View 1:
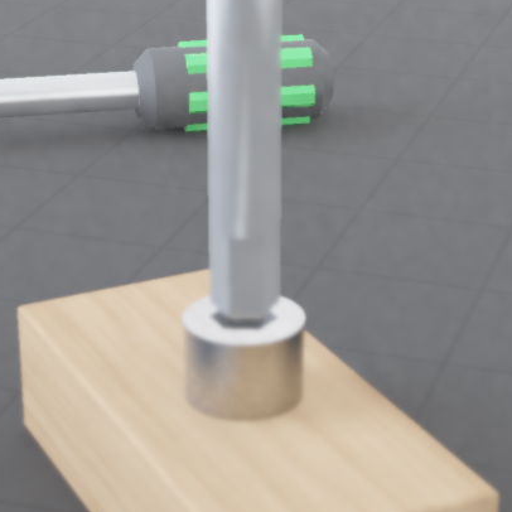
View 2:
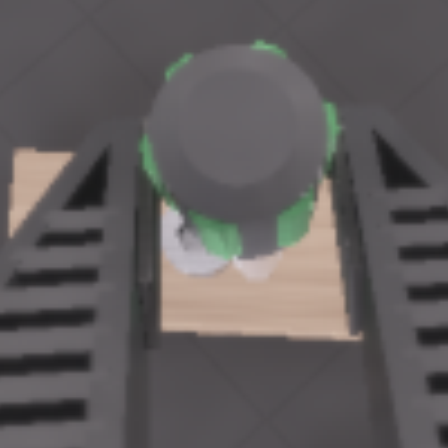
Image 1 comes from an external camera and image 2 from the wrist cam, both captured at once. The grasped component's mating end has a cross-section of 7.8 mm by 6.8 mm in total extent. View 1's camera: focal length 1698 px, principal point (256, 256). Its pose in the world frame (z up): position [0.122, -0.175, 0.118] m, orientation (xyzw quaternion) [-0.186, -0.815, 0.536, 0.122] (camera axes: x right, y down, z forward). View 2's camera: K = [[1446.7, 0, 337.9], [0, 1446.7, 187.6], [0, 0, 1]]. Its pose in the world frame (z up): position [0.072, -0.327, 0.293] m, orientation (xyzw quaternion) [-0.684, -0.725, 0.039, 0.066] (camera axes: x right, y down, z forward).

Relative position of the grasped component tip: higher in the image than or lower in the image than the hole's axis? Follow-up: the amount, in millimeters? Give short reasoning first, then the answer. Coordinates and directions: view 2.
Lower end at (257, 260), hole at (199, 233)
Gap along the axis ≈ 7.0 mm
Pushed straight in, it lands at (257, 264)
Its miss has a component of 30.6 px toward the bottom of the picture
Scale that way ≈ 5.44 px/mm
Offset = 30.6 / 5.44 = 5.6 mm
Answer: Lower, 5.6 mm
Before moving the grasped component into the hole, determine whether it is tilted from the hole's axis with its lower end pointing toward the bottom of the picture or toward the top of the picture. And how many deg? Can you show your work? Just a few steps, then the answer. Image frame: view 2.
Lower end at (257, 260)
50 mm back along its center line: (252, 226)
If it were straight, that would be at (252, 226)
The difference has a component of 0.0 px toward the bottom of the picture
At about 6.9 px/mm, that's 0.0 / 6.9 = 0.0 mm
Its tail end leans asin(0.0 / 50) = 0° that way
Answer: 0°
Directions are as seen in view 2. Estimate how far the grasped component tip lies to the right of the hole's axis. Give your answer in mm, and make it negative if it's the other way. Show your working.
Lower end at (257, 260), hole at (199, 233)
Gap along the axis ≈ 7.0 mm
Pushed straight in, it lands at (257, 264)
Its miss has a component of 58.7 px to the right
Scale that way ≈ 5.48 px/mm
Offset = 58.7 / 5.48 = 10.7 mm
Answer: +10.7
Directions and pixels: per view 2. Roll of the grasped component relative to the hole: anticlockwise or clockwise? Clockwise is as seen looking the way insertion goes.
Anticlockwise
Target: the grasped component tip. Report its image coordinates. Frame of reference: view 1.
(244, 306)
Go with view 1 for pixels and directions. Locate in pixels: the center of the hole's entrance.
(243, 316)
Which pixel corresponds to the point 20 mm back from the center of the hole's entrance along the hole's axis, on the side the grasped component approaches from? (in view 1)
(243, 161)
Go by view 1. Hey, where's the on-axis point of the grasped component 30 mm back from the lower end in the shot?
(244, 50)
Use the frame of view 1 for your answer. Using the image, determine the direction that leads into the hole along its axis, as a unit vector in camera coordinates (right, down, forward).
[0.00, 0.92, 0.40]
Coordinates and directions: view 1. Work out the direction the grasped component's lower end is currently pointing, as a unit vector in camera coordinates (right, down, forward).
[0.00, 0.92, 0.40]
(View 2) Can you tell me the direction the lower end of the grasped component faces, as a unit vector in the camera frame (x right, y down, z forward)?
[-0.04, 0.15, 0.99]
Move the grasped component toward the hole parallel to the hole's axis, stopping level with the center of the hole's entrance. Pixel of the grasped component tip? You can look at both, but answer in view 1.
(245, 362)
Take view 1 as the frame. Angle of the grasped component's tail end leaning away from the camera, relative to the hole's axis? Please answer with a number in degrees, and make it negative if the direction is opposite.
0
